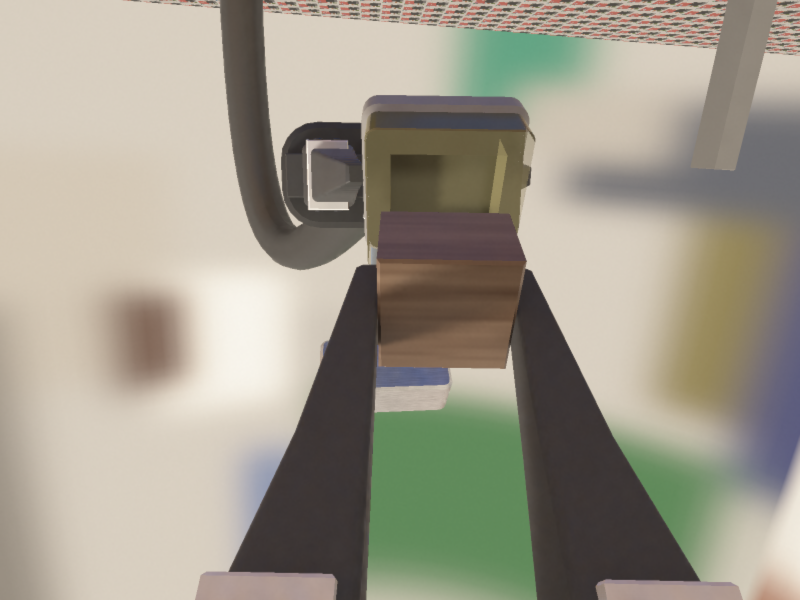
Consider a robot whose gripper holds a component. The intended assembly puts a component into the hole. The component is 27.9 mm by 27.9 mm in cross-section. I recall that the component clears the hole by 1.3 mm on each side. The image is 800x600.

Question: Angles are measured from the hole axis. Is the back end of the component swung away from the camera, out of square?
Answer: No
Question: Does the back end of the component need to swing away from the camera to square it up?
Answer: Yes
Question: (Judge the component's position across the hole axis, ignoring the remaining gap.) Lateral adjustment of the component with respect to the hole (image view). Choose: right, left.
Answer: Right
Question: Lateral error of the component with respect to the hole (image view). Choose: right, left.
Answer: Left
